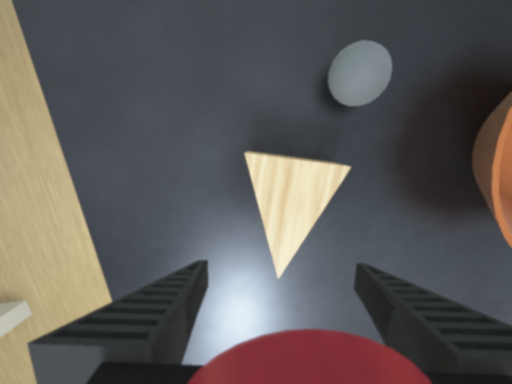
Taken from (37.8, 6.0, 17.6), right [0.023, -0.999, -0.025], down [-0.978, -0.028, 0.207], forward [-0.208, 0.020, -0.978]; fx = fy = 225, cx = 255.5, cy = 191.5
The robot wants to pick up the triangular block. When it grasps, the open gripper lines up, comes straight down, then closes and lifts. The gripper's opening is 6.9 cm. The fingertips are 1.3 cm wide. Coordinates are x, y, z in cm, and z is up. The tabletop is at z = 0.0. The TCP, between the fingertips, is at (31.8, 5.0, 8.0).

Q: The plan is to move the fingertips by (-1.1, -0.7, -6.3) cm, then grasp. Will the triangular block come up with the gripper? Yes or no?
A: Yes

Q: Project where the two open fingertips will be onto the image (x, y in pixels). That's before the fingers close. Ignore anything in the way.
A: (237, 240) and (328, 241)

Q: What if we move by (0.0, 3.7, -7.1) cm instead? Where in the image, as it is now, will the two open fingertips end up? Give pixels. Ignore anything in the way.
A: (182, 220) and (269, 222)

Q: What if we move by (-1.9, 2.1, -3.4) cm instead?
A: (187, 268) and (295, 271)
